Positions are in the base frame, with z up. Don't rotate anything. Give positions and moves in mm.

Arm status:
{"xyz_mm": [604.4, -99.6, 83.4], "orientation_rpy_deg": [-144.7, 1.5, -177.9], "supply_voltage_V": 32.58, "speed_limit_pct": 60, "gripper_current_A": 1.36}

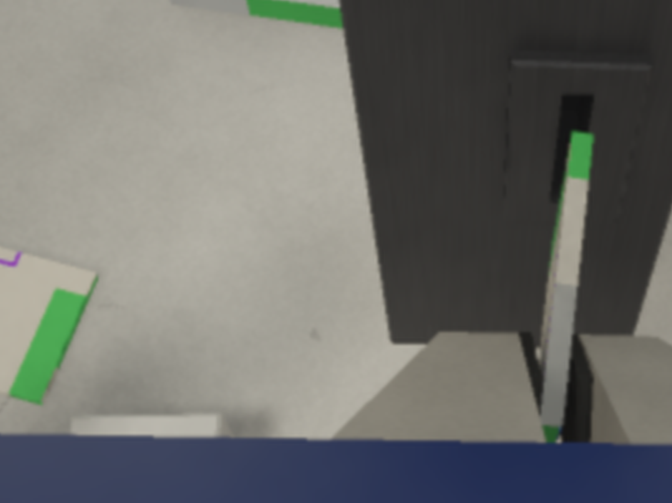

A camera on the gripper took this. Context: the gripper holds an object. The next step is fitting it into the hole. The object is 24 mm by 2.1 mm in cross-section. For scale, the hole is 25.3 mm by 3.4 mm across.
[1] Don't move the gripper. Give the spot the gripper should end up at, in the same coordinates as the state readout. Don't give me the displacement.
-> [604.4, -99.6, 83.4]
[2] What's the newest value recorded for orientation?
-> [-144.7, 1.5, -177.9]
